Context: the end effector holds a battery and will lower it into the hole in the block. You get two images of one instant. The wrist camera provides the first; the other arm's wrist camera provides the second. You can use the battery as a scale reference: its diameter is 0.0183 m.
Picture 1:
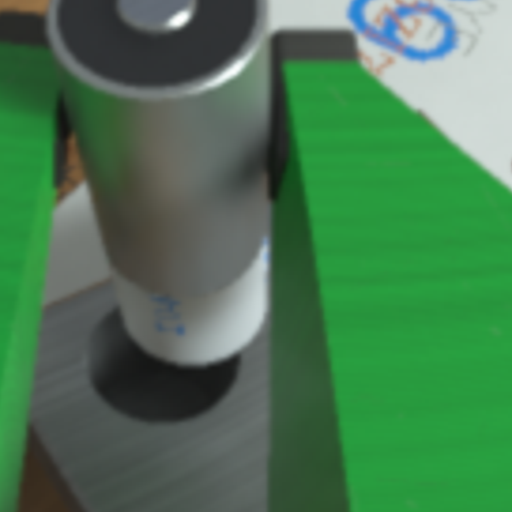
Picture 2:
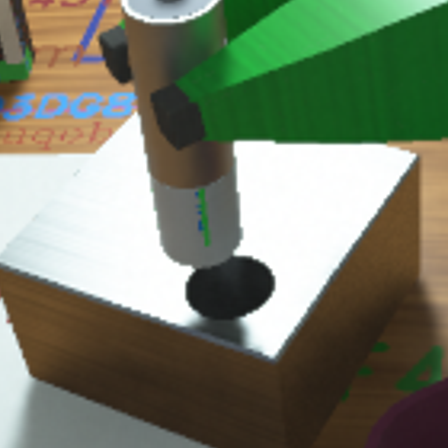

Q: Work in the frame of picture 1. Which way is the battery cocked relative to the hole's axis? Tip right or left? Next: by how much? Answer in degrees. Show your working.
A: Tip at (193, 303)
50 mm back along its center line: (168, 106)
If it were straight, that would be at (223, 108)
The difference has a component of 55.0 px left
At about 10.95 px/mm, that's 55.0 / 10.95 = 5.0 mm
Its rear end leans asin(5.0 / 50) = 6° that way, so its tip points right
So: 6 deg right

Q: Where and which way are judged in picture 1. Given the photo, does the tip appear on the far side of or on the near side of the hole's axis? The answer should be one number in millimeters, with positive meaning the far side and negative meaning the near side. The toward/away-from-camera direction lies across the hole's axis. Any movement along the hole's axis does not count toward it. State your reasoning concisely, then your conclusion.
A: Picture 1: tip at (193, 303), hole at (162, 357)
Picture 2: tip at (201, 237), hole at (229, 286)
Let g be the gap along the axis, d the offset away from picture 1's camera, and s the offset to the right in picture 1
s ≈ 3.1 mm
In picture 1 it looks 8.0 mm out along the axis: 0.32 g + 0.95 d - 0.03 s = 8.0
In picture 2 it looks 11.4 mm out along the axis: 0.72 g - 0.19 d + 0.67 s = 11.4
Solving: g = 14.0 mm, d = 3.8 mm
So: 3.8

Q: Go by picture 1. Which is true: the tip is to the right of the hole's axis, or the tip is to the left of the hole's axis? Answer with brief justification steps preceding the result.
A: Tip at (193, 303), hole at (162, 357)
Gap along the axis ≈ 14.0 mm
Pushed straight in, it lands at (188, 337)
Its miss has a component of 22.2 px right
Scale that way ≈ 7.27 px/mm
Offset = 22.2 / 7.27 = 3.1 mm
So: Right
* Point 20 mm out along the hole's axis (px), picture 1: (168, 310)
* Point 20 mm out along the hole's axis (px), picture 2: (218, 219)
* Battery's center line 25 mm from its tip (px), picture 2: (190, 154)
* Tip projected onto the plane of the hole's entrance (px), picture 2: (209, 283)

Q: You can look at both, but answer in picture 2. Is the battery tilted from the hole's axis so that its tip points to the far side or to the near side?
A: Far side

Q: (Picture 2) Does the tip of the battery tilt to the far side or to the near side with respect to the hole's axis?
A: Far side
